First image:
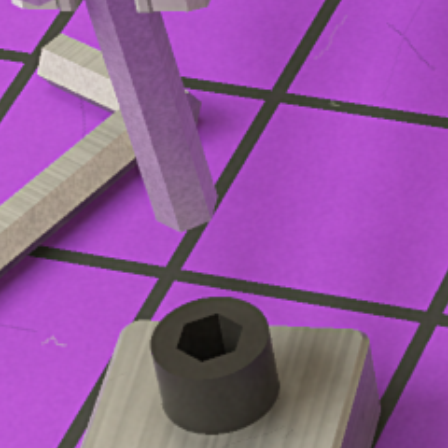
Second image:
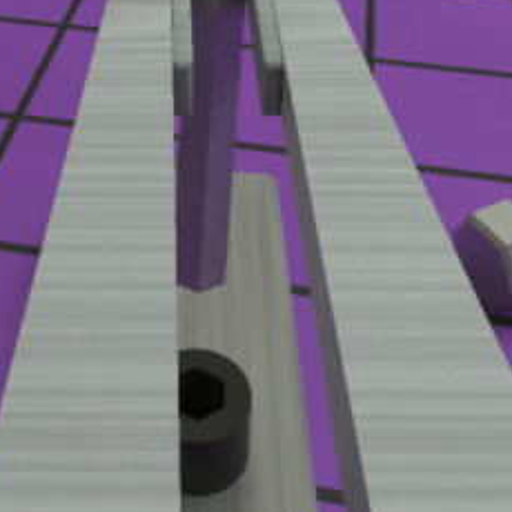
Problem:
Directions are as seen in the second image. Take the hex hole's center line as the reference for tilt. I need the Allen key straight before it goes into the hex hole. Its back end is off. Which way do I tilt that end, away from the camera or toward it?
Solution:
Toward the camera.
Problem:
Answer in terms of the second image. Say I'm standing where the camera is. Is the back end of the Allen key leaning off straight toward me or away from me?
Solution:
Away
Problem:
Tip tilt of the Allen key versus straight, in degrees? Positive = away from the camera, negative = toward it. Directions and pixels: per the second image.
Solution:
-6°
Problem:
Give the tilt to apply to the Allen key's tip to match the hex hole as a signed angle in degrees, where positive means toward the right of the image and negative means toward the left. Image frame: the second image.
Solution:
+2°
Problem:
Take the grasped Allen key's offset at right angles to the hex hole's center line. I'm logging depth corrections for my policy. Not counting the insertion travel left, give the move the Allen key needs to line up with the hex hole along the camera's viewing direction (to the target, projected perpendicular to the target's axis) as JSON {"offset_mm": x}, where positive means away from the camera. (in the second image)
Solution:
{"offset_mm": 1}
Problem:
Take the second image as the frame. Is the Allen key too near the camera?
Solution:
Yes
